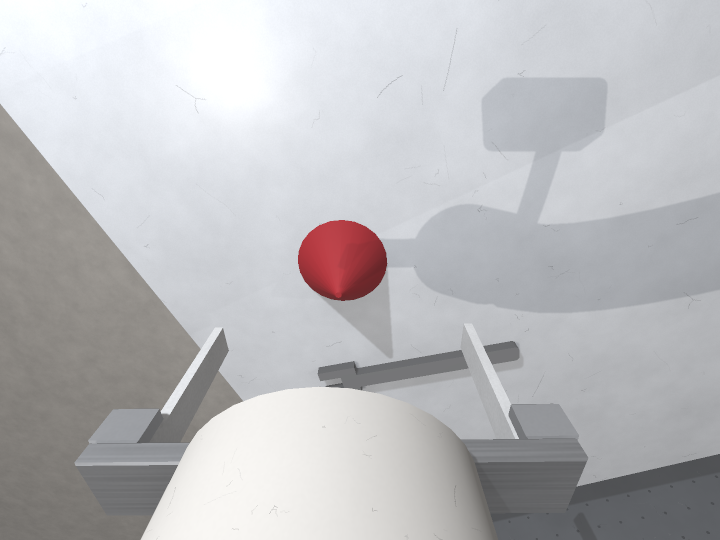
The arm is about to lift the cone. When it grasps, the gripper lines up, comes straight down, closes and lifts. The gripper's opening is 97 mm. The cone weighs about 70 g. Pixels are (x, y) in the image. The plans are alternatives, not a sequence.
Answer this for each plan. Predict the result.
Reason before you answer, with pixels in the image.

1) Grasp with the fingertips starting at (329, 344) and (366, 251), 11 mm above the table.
Way in: a finger hits the cone at (359, 255).
Answer: A finger hits the cone on the way in.

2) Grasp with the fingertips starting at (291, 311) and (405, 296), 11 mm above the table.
Way in: clear.
The fingers overlap it by 3 mm from their tips.
They only catch its edge, so the first finger pushes it aside.
Answer: A finger catches its edge, and pushes it aside.
